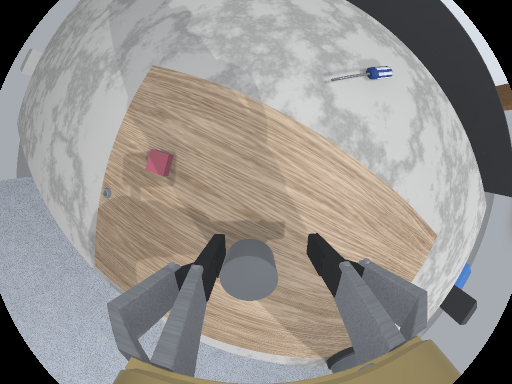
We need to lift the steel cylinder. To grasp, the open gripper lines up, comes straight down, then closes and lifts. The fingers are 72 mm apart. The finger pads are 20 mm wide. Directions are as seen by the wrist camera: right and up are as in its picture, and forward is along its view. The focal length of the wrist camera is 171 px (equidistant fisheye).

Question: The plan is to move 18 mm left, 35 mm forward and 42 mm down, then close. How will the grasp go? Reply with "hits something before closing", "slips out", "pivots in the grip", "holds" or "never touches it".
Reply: holds
